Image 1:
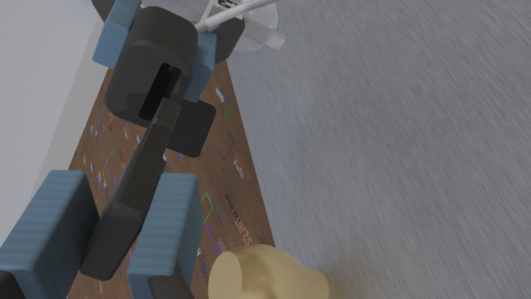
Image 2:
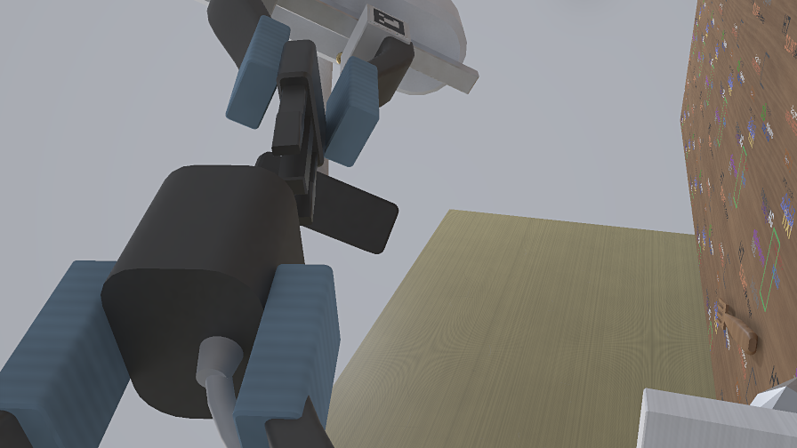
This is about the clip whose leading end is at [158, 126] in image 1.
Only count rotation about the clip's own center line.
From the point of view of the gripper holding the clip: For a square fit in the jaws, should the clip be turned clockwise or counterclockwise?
Counterclockwise
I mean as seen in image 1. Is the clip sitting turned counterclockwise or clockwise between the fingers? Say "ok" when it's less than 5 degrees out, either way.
Clockwise
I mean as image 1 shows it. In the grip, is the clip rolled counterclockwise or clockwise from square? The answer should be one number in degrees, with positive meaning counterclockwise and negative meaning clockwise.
-31
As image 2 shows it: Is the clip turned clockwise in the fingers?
No
